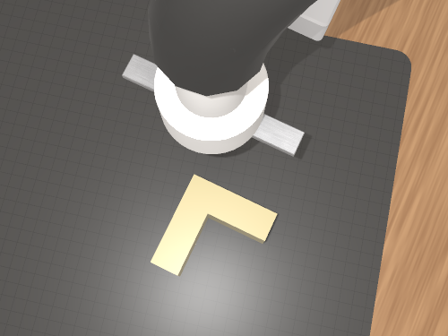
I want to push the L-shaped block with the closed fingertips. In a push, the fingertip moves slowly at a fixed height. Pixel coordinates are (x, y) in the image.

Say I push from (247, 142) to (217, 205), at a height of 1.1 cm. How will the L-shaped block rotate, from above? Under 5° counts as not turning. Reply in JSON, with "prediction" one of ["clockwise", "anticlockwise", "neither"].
{"prediction": "neither"}
